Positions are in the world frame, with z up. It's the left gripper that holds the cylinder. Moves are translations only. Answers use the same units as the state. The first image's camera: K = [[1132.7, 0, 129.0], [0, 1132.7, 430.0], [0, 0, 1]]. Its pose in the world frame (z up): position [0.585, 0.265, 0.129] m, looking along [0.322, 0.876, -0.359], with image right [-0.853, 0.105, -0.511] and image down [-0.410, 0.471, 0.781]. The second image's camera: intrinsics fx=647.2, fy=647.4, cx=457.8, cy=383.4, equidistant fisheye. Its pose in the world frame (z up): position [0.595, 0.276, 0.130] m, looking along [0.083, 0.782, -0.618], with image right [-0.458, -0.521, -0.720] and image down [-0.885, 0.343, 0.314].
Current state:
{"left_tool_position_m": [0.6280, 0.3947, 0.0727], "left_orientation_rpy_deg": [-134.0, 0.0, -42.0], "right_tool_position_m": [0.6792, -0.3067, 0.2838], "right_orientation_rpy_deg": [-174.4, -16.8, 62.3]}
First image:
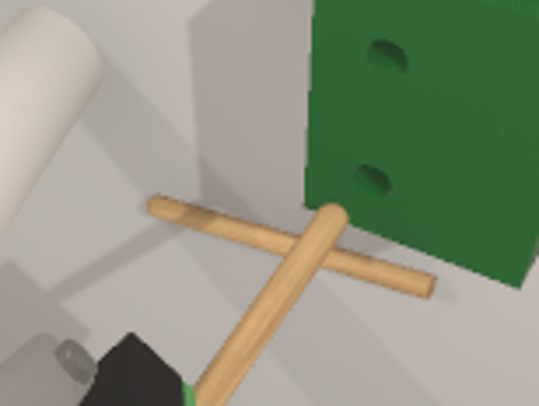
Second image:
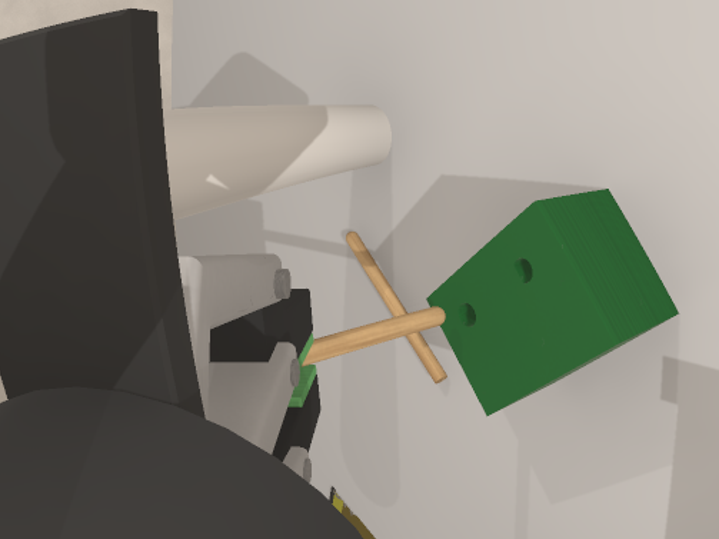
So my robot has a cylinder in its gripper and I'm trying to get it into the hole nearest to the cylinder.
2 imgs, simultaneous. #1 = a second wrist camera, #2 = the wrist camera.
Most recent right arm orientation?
[-174.4, -16.8, 62.3]
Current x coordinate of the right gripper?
0.6792 m
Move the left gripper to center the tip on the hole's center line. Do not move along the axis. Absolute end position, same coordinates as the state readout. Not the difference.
[0.6252, 0.3914, 0.0727]
